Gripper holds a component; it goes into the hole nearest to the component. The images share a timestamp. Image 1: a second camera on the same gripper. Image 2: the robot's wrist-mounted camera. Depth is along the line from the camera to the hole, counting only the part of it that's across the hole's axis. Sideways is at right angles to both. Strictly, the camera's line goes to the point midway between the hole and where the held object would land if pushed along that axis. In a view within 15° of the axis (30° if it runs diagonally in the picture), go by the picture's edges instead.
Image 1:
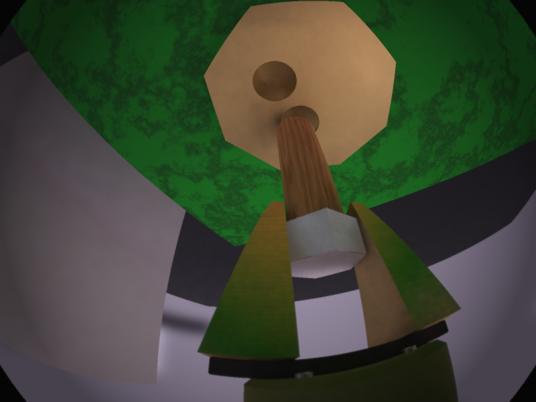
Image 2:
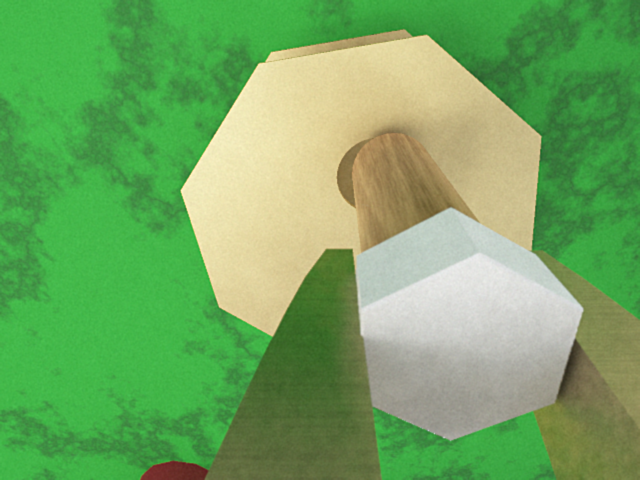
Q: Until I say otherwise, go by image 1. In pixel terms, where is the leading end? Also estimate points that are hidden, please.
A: (294,131)
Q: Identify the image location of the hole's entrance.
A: (300,123)
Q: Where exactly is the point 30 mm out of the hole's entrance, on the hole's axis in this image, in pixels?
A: (305,141)
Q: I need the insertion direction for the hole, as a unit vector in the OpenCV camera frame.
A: [0.00, -0.77, 0.64]
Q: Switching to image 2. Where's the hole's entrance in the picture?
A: (375,176)
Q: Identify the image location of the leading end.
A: (390,171)
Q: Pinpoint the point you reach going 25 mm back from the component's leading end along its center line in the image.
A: (398,191)
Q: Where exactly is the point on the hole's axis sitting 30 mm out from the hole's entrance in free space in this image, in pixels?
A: (385,204)
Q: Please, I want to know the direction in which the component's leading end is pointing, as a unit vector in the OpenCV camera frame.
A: [0.03, -0.45, 0.89]
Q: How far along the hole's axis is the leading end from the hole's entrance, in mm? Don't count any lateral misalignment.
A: 6.9 mm
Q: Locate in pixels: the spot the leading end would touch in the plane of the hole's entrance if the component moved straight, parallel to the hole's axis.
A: (388,165)
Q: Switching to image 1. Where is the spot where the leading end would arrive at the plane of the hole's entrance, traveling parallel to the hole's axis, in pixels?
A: (293,127)
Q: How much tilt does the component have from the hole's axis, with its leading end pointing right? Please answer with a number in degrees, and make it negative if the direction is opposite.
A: -1
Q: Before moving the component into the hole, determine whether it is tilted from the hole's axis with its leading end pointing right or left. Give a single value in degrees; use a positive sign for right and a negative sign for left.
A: -1
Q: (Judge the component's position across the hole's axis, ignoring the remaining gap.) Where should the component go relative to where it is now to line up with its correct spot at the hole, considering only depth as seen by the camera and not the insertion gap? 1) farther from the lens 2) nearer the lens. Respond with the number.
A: 2
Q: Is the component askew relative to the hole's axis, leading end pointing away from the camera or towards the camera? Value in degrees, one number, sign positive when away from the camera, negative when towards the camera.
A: -2
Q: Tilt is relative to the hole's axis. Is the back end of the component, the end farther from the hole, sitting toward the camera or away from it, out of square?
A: Away from it
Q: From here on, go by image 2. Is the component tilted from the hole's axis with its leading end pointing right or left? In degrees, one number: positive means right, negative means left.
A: 1
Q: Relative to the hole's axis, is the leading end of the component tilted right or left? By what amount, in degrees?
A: 1° right
